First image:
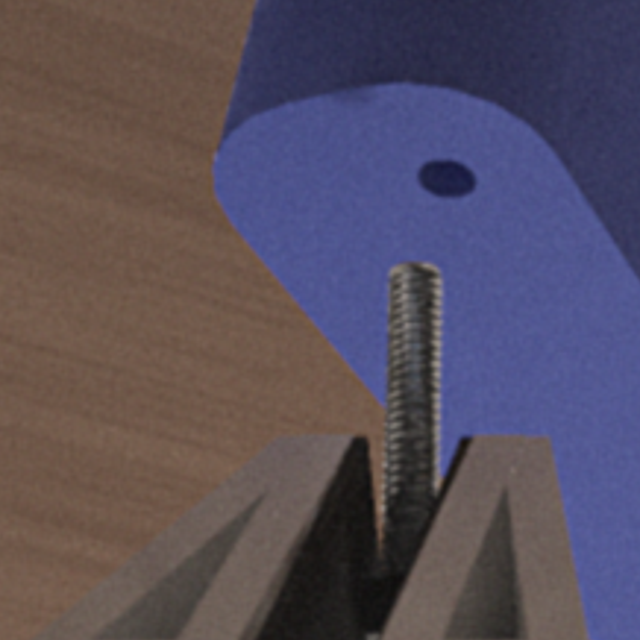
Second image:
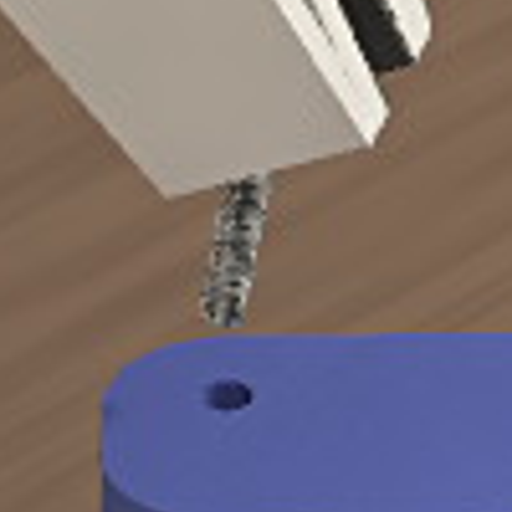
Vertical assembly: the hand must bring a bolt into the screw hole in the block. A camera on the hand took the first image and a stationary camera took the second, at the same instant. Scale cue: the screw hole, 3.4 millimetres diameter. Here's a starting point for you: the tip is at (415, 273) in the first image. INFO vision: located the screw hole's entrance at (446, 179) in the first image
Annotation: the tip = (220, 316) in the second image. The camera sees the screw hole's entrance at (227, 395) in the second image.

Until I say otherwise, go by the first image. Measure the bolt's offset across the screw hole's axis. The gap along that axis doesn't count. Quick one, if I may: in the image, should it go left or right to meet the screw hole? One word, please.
right

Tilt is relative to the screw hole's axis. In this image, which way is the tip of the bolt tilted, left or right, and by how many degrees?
Left, 8 degrees

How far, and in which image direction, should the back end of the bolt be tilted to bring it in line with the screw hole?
8° to the left

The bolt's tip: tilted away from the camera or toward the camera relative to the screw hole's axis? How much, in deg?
7° toward

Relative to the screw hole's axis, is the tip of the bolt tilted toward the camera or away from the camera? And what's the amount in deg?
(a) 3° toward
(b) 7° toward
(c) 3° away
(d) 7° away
b
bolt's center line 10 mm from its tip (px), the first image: (412, 433)
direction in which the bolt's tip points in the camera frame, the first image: [-0.10, -0.85, 0.52]
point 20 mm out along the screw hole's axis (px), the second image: (222, 147)
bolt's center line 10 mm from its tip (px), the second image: (245, 189)
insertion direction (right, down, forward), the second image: [-0.08, 0.80, 0.59]
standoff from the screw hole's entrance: 0.007 m
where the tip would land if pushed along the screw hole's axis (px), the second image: (222, 402)
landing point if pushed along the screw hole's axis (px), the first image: (433, 177)
